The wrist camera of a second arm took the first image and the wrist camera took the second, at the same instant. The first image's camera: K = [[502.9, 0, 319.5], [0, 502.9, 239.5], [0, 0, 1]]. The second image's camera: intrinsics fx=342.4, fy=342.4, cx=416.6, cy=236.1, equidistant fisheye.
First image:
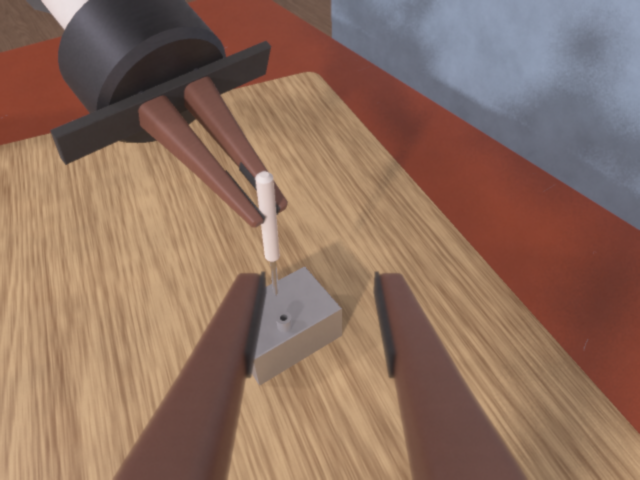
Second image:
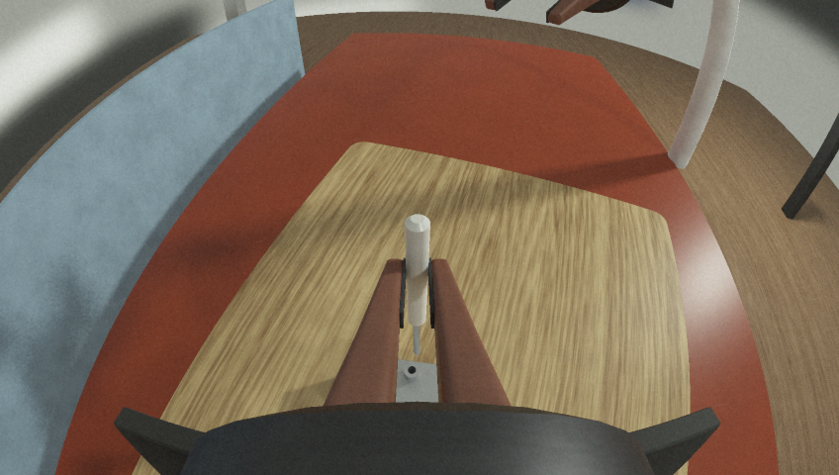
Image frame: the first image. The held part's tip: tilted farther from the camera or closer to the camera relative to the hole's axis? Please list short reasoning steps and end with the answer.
If it were straight, the held part would be seen about 38° from end-on
It's seen about 35° from end-on
Its upper end leans 38 - 35 = 3° closer to the camera, so its tip points farther from the camera
Final answer: farther
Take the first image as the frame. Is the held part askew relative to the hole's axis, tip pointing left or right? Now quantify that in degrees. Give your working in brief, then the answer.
Tip at (276, 296)
50 mm back along its center line: (271, 245)
If it were straight, that would be at (268, 242)
The difference has a component of 2.5 px right
At about 1.77 px/mm, that's 2.5 / 1.77 = 1.4 mm
Its upper end leans asin(1.4 / 50) = 2° that way, so its tip points left
Final answer: left, 2 degrees
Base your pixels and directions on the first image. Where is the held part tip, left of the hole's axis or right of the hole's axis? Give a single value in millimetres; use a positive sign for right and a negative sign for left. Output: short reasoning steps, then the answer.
Tip at (276, 296), hole at (283, 317)
Gap along the axis ≈ 26.5 mm
Pushed straight in, it lands at (280, 319)
Its miss has a component of 3.9 px left
Scale that way ≈ 1.48 px/mm
Offset = 3.9 / 1.48 = 2.6 mm
Final answer: -2.6
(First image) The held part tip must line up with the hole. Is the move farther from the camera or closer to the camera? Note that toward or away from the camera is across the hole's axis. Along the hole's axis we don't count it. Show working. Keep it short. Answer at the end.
The first image: tip at (276, 296), hole at (283, 317)
The second image: tip at (416, 355), hole at (411, 370)
Let g be the gap along the axis, d the offset away from the first image's camera, and s the offset to the right in the first image
s ≈ -2.7 mm
In the first image it looks 14.2 mm out along the axis: 0.58 g + 0.82 d + 0.01 s = 14.2
In the second image it looks 8.3 mm out along the axis: 0.33 g - 0.77 d + 0.55 s = 8.3
Solving: g = 26.5 mm, d = -1.4 mm
Final answer: farther
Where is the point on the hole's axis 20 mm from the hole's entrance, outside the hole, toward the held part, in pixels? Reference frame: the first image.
(281, 300)
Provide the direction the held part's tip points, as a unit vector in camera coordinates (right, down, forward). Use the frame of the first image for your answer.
[-0.01, 0.65, 0.76]
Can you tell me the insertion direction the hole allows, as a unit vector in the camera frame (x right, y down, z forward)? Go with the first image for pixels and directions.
[0.03, 0.69, 0.72]
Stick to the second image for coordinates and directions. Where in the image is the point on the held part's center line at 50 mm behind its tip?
(416, 308)
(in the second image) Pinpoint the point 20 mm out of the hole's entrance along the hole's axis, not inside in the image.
(411, 358)
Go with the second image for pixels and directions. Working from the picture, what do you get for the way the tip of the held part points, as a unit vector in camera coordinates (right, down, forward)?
[0.00, 0.71, 0.71]
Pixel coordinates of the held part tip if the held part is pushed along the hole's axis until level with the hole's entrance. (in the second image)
(416, 370)
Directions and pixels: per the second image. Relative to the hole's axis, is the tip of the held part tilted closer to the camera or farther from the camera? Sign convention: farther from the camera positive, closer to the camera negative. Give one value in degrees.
-3
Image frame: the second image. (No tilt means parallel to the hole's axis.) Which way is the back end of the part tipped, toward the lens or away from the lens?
Away from the lens
